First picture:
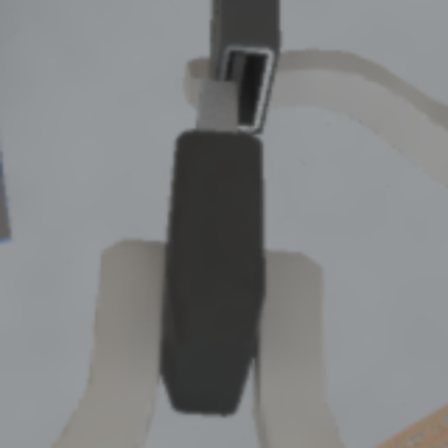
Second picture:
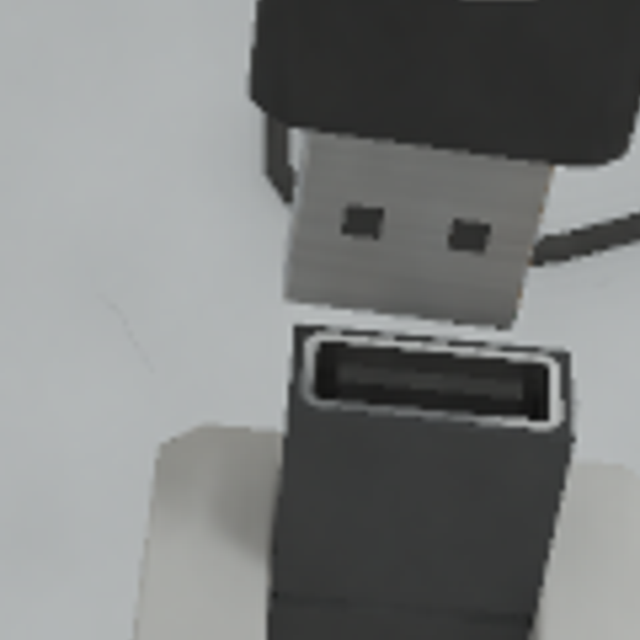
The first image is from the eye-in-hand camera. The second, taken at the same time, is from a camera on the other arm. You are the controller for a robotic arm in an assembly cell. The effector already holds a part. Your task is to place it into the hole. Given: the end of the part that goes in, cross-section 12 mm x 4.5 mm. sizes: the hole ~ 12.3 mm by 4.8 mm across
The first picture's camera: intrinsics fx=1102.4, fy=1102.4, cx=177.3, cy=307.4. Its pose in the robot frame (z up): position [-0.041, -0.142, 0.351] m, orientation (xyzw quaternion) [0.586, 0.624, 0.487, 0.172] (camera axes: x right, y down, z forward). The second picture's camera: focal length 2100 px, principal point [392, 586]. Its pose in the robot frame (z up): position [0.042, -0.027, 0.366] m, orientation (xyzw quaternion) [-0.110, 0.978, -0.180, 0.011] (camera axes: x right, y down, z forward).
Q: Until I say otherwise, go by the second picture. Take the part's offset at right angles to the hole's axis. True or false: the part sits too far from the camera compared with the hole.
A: True
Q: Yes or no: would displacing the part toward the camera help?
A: Yes
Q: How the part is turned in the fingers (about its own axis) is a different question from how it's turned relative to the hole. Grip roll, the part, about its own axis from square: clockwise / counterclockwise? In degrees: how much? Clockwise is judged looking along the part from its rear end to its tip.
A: 0°
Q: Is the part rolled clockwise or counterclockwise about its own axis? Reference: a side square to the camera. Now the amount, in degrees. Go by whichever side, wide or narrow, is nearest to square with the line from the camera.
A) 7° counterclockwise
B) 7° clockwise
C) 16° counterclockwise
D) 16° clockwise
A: A
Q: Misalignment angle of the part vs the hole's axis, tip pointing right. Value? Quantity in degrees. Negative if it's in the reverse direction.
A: -3
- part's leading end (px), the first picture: [215, 117]
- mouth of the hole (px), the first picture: [242, 89]
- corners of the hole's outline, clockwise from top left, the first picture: [229, 49], [269, 53], [254, 127], [217, 123]
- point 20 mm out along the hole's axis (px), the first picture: [241, 211]
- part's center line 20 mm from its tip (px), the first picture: [212, 236]
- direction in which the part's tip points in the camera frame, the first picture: [0.04, -0.77, 0.63]
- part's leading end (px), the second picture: [397, 292]
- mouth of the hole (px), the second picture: [432, 381]
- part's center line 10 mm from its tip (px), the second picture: [430, 129]
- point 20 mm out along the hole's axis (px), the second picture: [484, 41]
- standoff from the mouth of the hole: 3.1 mm
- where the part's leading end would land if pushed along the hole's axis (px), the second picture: [391, 339]
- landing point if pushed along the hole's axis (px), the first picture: [215, 100]
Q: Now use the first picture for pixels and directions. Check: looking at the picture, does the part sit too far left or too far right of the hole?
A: Too far left
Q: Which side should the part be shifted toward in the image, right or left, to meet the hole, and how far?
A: Right, 3.3 mm
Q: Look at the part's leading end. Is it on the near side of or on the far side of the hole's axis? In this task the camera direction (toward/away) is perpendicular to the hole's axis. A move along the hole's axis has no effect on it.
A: far side
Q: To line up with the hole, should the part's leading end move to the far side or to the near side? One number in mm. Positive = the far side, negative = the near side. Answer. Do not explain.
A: -1.9
